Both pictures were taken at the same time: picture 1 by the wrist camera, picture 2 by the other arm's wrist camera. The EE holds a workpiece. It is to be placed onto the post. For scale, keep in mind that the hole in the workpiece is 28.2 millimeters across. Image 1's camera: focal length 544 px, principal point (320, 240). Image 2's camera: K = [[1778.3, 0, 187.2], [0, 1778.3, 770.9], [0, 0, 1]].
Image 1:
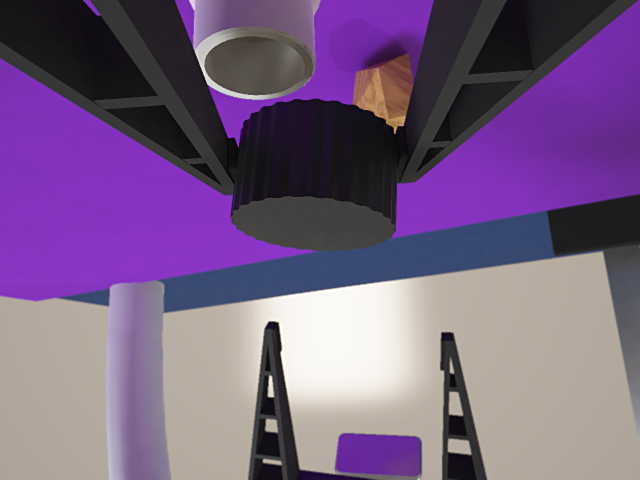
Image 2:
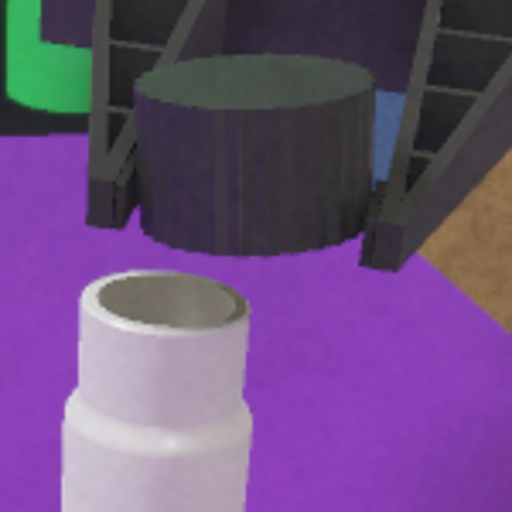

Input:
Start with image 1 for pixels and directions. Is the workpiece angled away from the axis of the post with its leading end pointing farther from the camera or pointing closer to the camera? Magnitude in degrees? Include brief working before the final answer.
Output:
Leading end at (319, 141)
10 mm back along its center line: (316, 184)
If it were straight, that would be at (321, 184)
The difference has a component of 0.2 px closer to the camera
At about 1.82 px/mm, that's 0.2 / 1.82 = 0.1 mm
Its back end leans asin(0.1 / 10) = 1° that way, so its leading end points farther from the camera
=> farther, 1 degree
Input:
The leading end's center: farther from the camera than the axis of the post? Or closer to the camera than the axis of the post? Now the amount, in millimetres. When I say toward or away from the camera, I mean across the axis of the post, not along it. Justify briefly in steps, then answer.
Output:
Image 1: leading end at (319, 141), post at (255, 68)
Image 2: leading end at (255, 221), post at (166, 300)
Let g be the gap along the axis, d the offset away from image 1's camera, and s the offset to the right in image 1
s ≈ 13.5 mm
In image 1 it looks 14.6 mm out along the axis: 0.83 g + 0.56 d - 0.04 s = 14.6
In image 2 it looks 12.0 mm out along the axis: 0.93 g - 0.35 d - 0.08 s = 12.0
Solving: g = 15.6 mm, d = 4.0 mm
=> farther, 4.0 mm
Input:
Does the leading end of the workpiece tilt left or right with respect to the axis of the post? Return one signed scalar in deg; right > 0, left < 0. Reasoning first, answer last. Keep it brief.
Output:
Leading end at (319, 141)
10 mm back along its center line: (316, 184)
If it were straight, that would be at (321, 184)
The difference has a component of 4.9 px left
At about 4.74 px/mm, that's 4.9 / 4.74 = 1.0 mm
Its back end leans asin(1.0 / 10) = 6° that way, so its leading end points right
=> +6
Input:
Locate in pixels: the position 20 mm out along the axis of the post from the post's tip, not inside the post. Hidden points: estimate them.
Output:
(255, 153)
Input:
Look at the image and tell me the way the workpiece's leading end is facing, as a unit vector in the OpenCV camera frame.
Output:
[0.07, -0.95, 0.30]
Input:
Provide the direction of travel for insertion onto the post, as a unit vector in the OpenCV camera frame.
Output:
[-0.04, -0.96, 0.28]
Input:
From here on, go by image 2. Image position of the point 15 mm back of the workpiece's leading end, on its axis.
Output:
(254, 114)
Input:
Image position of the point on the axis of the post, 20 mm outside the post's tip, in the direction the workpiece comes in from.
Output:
(174, 169)
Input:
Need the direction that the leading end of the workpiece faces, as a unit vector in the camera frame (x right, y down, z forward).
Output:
[0.03, 0.83, 0.55]
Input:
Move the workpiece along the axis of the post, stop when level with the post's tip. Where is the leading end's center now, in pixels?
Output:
(246, 322)
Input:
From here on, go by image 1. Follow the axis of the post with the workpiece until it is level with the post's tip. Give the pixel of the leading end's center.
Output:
(316, 78)
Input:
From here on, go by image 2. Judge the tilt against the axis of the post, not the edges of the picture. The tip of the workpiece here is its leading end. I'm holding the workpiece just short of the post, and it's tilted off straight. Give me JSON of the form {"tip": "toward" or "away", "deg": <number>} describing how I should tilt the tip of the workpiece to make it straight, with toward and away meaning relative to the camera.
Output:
{"tip": "away", "deg": 2}
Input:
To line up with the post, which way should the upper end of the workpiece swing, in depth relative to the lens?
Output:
Toward the lens
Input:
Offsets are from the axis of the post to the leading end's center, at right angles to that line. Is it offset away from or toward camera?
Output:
Toward
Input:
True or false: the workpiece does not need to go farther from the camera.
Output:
False
